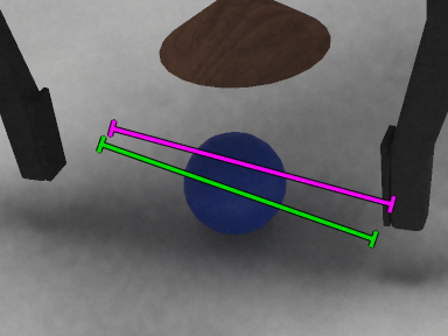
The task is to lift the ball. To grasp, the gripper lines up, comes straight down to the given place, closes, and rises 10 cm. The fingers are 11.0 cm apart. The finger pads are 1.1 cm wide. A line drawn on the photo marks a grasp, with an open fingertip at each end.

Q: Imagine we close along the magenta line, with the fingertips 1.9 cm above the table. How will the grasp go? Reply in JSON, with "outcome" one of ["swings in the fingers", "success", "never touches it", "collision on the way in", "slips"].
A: {"outcome": "success"}
